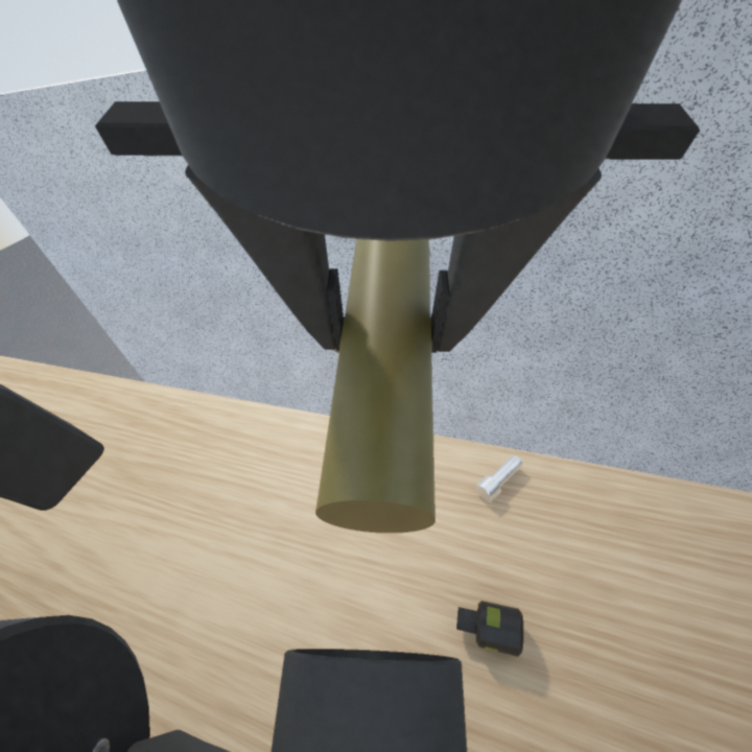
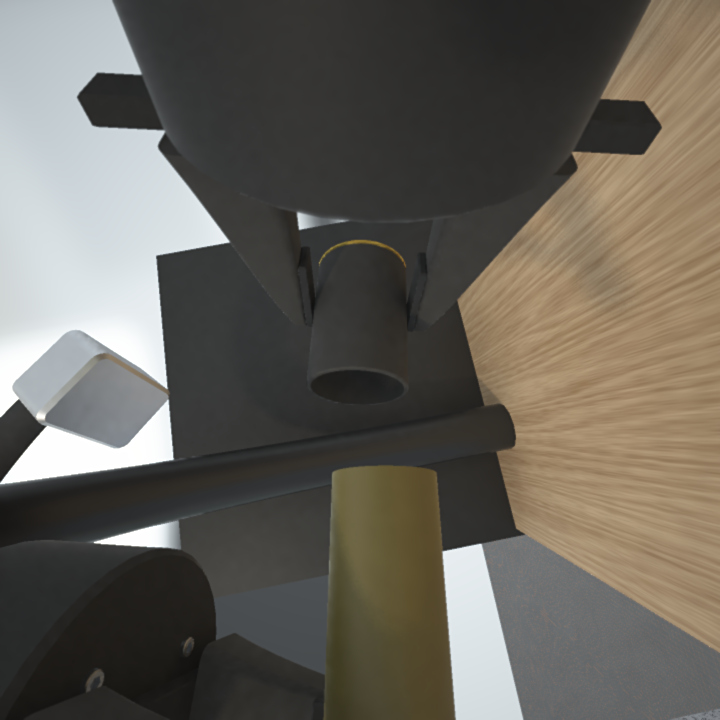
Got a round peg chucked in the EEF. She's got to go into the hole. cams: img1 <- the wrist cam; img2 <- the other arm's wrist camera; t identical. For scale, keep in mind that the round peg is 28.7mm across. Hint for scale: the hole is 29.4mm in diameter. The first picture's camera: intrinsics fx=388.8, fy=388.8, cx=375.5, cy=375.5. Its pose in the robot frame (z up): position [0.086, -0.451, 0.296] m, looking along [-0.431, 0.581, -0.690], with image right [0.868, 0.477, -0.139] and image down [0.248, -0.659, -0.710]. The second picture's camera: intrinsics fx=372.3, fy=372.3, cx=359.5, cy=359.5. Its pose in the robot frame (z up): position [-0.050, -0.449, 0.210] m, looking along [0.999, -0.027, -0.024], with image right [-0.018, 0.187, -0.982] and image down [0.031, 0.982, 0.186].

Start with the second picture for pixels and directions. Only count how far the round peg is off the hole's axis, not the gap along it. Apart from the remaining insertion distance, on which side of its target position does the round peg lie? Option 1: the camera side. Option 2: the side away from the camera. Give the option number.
1
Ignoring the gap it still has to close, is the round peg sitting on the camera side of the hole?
Yes
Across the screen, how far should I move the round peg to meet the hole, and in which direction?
8 mm to the left
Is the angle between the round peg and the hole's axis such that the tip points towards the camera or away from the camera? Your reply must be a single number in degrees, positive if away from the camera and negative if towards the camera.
-1
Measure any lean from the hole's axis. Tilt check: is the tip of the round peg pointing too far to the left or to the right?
left
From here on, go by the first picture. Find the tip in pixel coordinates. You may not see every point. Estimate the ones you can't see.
(375, 518)
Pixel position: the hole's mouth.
(372, 654)
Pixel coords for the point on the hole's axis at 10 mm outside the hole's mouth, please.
(375, 592)
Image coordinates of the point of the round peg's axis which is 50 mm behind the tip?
(385, 354)
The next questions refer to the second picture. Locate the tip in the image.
(383, 474)
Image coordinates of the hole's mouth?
(357, 389)
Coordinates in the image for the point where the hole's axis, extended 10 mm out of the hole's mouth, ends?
(356, 419)
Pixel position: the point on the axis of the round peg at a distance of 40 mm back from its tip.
(387, 652)
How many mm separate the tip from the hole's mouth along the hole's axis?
26 mm
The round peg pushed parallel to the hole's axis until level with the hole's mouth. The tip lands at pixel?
(384, 387)
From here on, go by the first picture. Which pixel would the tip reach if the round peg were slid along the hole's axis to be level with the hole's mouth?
(369, 651)
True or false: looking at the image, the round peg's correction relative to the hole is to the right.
True
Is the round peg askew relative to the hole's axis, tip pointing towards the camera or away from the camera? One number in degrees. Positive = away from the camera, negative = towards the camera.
-2
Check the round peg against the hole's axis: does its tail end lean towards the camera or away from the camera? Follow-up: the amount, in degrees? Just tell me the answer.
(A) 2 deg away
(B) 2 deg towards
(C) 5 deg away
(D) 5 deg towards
A
